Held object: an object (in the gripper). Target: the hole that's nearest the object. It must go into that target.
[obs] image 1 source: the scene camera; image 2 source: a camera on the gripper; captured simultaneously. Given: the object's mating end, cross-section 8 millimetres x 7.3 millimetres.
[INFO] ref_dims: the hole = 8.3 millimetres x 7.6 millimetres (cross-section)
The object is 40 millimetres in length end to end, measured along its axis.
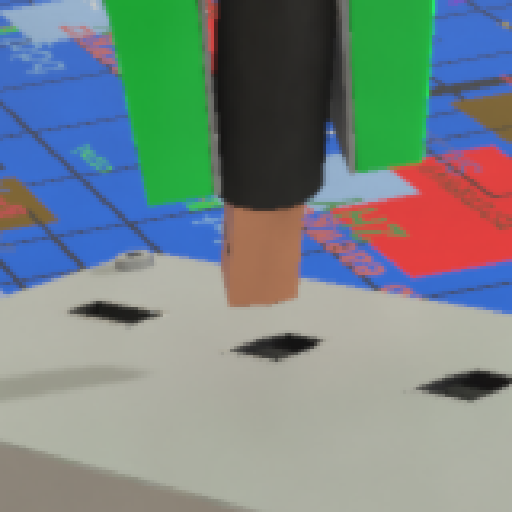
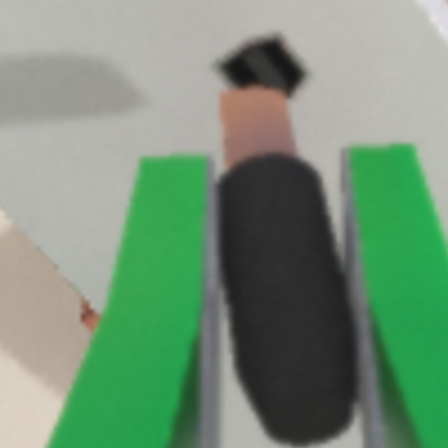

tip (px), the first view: (259, 287)
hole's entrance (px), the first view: (279, 346)
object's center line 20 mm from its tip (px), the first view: (269, 113)
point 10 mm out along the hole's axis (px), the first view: (271, 254)
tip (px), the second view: (252, 113)
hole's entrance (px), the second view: (265, 74)
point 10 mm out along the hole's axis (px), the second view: (267, 112)
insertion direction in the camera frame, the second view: [-0.02, -0.30, 0.95]
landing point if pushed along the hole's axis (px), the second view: (251, 86)
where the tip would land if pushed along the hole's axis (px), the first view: (265, 352)
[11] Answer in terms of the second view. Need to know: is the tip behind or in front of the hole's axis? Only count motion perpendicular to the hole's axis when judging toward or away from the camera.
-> behind
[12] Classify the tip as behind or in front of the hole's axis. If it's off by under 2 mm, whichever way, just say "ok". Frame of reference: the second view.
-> ok
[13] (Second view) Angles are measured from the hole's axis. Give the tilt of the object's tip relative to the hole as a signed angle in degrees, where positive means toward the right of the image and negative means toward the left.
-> -6.6°
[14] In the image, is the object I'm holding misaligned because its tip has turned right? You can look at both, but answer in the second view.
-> No
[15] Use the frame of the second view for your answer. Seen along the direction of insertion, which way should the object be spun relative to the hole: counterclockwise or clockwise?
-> It should be spun counterclockwise.
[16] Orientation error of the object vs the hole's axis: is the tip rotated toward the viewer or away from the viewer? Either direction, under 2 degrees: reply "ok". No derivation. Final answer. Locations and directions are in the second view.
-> toward
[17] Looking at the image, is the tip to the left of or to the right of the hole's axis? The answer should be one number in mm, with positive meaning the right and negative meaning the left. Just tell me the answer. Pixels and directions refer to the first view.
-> -1.6
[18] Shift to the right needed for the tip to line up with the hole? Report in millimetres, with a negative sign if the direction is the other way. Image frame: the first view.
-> +1.6
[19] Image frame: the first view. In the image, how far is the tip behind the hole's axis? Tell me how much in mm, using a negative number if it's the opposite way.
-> -1.6
